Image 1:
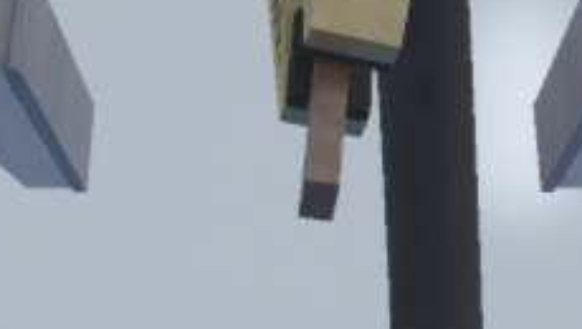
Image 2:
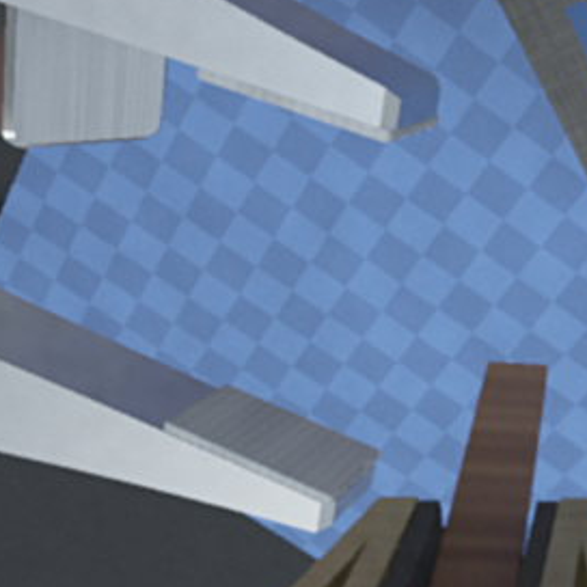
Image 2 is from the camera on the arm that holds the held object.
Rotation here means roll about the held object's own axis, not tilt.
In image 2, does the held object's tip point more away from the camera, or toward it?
away

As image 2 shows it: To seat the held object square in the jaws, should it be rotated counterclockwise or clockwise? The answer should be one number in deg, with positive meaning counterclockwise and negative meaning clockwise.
8
